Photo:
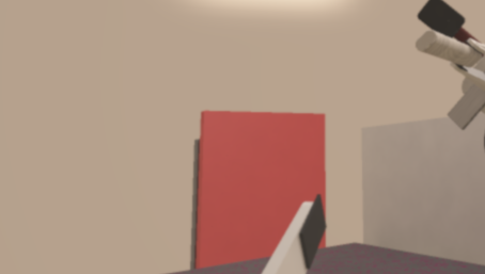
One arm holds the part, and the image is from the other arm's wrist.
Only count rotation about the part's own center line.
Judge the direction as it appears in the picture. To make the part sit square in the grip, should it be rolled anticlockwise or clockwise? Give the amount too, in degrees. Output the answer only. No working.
Anticlockwise, 11°
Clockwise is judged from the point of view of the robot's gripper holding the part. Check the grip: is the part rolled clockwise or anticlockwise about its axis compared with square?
Anticlockwise
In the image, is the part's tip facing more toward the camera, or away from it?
Toward
